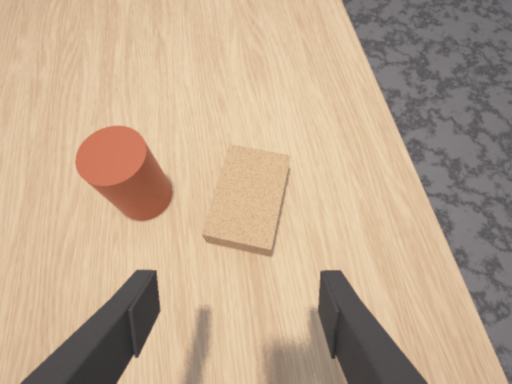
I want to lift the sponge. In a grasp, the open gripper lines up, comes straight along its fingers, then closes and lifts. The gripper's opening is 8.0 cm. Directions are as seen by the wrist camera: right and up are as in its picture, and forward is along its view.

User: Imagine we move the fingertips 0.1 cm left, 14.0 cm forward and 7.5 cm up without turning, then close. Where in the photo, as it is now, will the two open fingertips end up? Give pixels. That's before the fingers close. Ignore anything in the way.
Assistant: [204, 165] and [287, 165]

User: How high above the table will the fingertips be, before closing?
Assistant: 3.9 cm

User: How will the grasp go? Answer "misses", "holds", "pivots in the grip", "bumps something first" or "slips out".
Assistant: misses
